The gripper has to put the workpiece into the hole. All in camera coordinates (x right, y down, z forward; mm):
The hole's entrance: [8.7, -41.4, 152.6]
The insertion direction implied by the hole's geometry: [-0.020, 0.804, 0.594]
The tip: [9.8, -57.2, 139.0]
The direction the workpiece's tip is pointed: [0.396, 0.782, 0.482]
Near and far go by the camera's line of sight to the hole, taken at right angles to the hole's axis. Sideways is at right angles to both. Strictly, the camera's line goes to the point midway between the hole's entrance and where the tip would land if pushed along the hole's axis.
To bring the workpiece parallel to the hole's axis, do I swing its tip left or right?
Left
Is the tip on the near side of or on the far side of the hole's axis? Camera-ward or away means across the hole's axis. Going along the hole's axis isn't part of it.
Near side
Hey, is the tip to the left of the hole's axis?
No
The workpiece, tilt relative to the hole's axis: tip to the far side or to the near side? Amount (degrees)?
Near side, 3°
